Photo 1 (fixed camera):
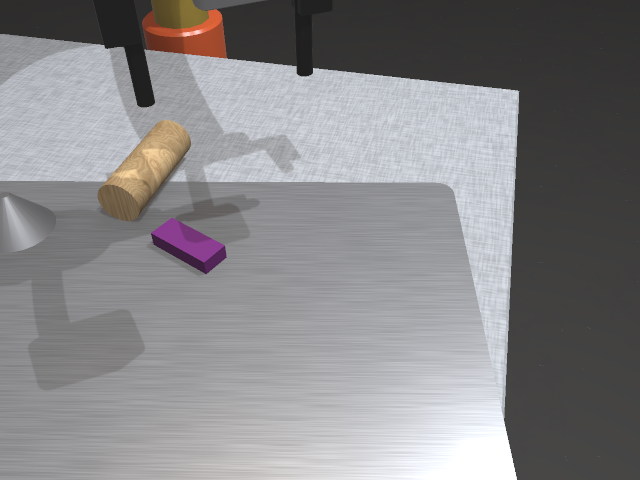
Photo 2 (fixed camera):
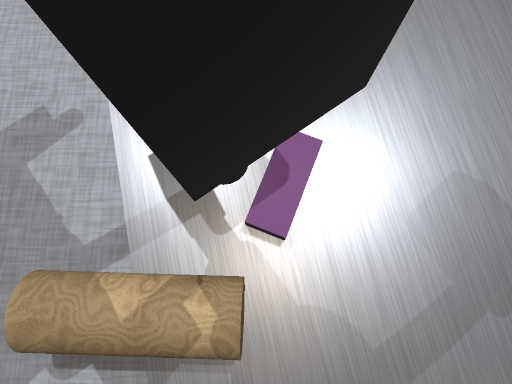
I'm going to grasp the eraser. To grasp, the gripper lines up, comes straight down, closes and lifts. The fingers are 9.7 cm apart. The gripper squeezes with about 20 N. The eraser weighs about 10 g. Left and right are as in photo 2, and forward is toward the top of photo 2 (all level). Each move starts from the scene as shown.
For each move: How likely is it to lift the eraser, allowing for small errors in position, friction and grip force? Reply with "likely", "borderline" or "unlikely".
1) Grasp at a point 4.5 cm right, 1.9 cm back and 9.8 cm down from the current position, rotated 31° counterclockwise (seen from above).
unlikely
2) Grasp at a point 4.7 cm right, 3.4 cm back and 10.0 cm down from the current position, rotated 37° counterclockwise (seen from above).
likely
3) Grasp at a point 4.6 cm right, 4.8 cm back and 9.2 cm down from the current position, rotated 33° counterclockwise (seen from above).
unlikely
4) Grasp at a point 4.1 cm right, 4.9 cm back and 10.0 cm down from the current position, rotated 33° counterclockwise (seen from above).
borderline
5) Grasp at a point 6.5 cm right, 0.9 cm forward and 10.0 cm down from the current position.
unlikely
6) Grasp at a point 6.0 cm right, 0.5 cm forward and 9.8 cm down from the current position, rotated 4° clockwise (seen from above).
unlikely
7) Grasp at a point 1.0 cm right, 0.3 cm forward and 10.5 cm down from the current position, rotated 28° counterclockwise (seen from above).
unlikely
